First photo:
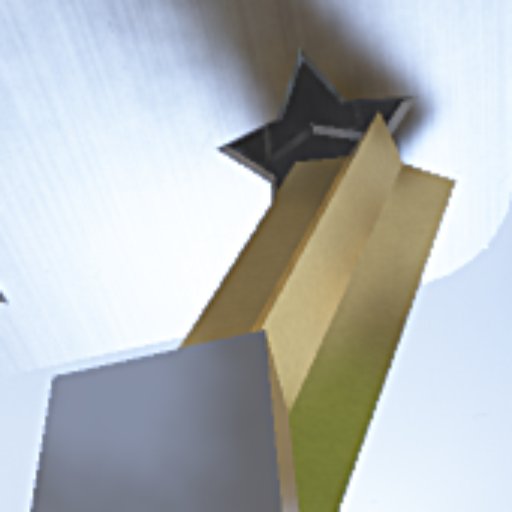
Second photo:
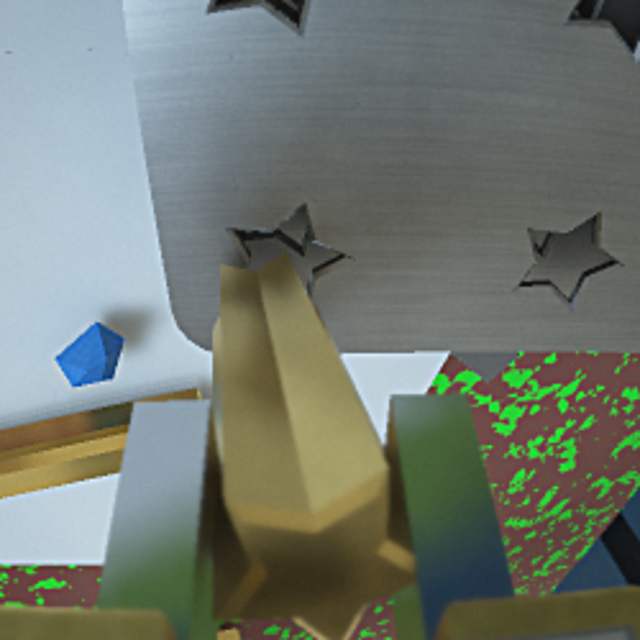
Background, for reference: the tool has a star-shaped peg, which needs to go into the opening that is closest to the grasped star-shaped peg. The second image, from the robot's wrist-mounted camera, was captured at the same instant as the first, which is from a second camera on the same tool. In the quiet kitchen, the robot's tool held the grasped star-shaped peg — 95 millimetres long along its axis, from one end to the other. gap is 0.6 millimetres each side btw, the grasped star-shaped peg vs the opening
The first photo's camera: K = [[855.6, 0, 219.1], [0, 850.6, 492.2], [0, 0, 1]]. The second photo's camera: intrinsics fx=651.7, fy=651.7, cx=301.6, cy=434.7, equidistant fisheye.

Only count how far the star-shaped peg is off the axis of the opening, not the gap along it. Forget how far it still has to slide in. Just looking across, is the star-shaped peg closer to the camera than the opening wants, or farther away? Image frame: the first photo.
farther away
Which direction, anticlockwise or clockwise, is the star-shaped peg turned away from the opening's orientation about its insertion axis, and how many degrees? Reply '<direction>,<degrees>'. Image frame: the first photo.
clockwise,11
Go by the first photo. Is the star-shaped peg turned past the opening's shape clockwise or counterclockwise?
clockwise
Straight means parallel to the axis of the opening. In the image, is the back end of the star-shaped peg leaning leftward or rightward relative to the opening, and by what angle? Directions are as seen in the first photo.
Leftward, 20°
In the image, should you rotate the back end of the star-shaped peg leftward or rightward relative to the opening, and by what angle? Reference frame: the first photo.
Rightward, 20°
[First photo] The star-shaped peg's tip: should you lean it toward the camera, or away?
toward
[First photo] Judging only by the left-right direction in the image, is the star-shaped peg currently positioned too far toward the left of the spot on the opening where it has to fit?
No
